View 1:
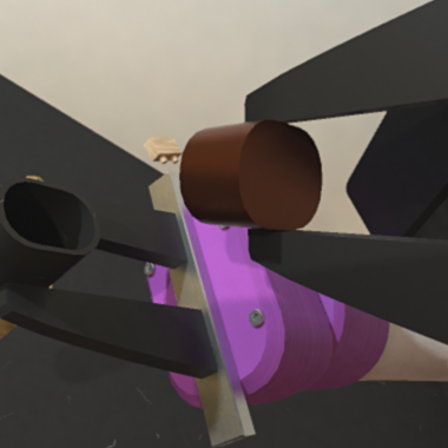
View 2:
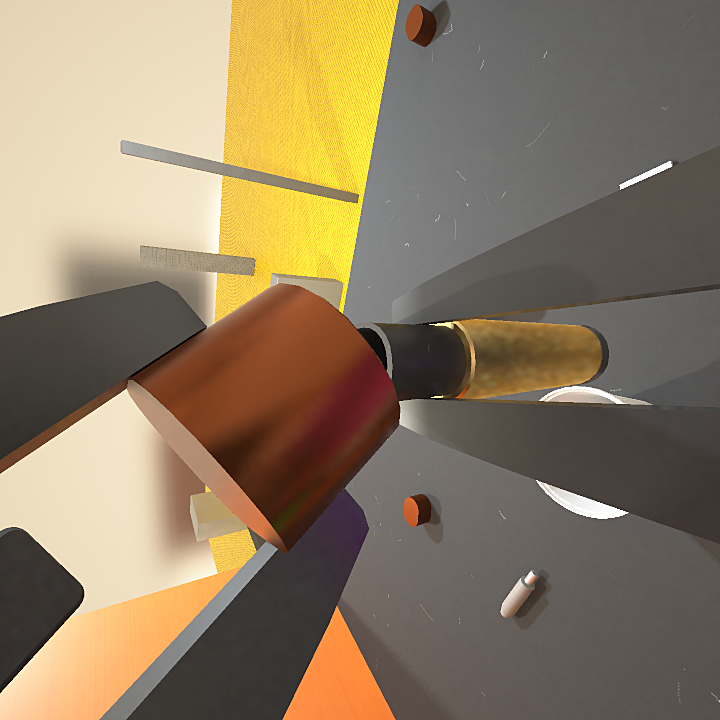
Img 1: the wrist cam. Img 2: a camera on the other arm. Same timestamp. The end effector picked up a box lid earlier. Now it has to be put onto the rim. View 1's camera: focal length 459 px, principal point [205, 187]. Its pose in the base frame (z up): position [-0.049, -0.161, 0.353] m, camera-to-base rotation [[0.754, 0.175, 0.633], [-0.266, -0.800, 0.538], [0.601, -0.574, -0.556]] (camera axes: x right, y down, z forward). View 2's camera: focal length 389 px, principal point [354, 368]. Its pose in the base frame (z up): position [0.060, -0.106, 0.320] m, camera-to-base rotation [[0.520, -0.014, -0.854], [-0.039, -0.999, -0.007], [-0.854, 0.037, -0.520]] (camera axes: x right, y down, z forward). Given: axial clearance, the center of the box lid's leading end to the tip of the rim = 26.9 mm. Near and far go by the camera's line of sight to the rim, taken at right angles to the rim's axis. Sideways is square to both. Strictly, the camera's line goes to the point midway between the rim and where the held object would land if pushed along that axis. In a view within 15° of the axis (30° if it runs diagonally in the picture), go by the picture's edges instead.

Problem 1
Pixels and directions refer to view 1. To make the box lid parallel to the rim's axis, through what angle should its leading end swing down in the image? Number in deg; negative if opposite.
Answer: 23
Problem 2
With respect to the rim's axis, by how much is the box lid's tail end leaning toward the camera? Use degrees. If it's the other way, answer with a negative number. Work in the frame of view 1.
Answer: 25
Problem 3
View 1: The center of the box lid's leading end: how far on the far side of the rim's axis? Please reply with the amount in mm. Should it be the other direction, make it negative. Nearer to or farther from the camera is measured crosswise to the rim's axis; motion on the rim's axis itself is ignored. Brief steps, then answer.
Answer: View 1: leading end at [224, 178], rim at [52, 215]
View 2: leading end at [312, 370], rim at [354, 364]
Let g be the gap along the axis, d the offset away from view 1's camera, and s the offset downward in view 1
s ≈ 18.2 mm
In view 1 it looks 30.7 mm out along the axis: 0.71 g + 0.7 d - 0.09 s = 30.7
In view 2 it looks 5.1 mm out along the axis: 0.79 g - 0.45 d - 0.42 s = 5.1
Solving: g = 26.9 mm, d = 18.9 mm
Answer: 18.9
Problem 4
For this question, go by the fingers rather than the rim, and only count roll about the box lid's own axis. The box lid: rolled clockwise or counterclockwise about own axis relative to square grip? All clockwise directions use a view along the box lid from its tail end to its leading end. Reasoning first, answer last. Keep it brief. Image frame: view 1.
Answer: Across its leading end, its midline runs from [222, 225] to [227, 131]
Square in the fingers, that would run from [226, 225] to [223, 130]
So it's rolled about 6° clockwise
Answer: clockwise
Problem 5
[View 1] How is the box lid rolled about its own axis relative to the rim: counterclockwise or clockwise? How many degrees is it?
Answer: counterclockwise, 9 degrees
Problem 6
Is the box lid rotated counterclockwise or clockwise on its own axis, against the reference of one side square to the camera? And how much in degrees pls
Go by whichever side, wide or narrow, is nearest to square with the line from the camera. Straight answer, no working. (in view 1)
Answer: clockwise, 6 degrees
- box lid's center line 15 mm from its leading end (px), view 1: [280, 176]
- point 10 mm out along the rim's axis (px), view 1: [78, 189]
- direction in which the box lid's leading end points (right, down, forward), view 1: [-0.70, 0.01, 0.71]
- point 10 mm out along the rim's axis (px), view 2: [315, 366]
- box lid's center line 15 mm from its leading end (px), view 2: [209, 458]
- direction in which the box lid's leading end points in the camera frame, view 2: [0.64, -0.59, 0.49]
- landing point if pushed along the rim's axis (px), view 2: [454, 363]
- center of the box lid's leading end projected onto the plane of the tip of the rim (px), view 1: [148, 238]
